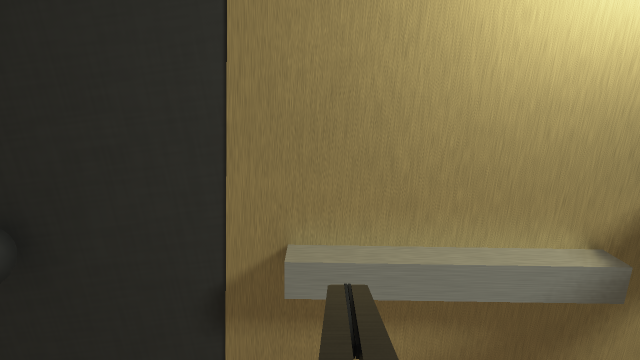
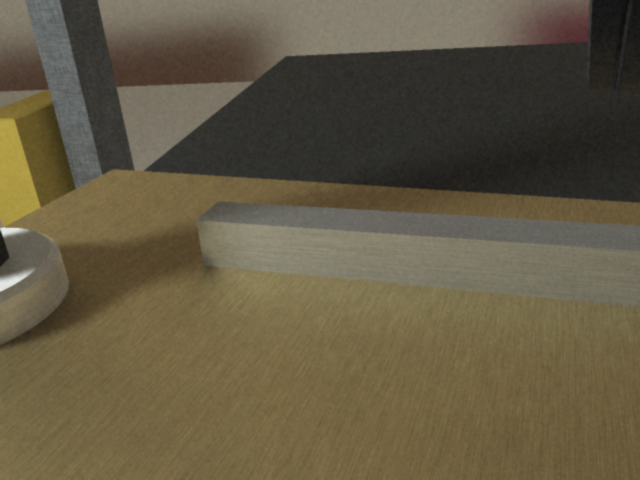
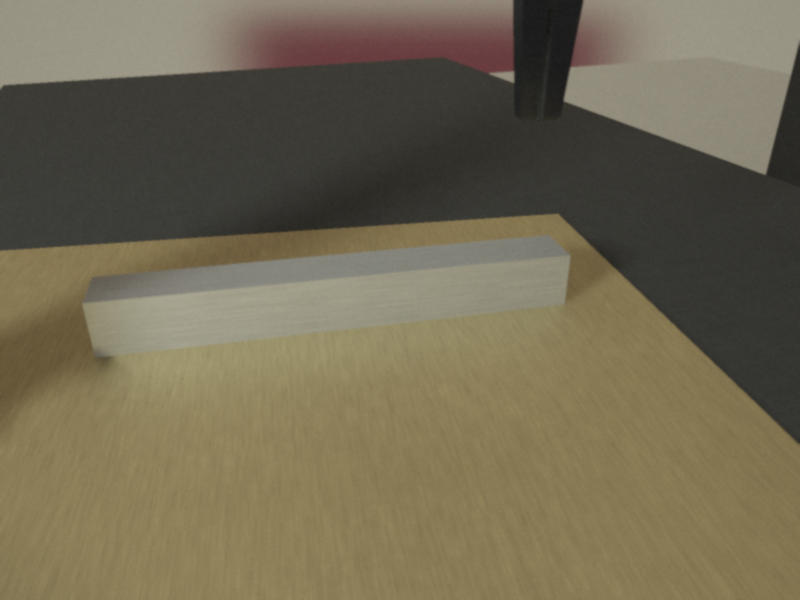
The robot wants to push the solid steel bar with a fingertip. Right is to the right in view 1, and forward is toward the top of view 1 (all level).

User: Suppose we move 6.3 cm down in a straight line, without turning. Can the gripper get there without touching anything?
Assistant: Yes
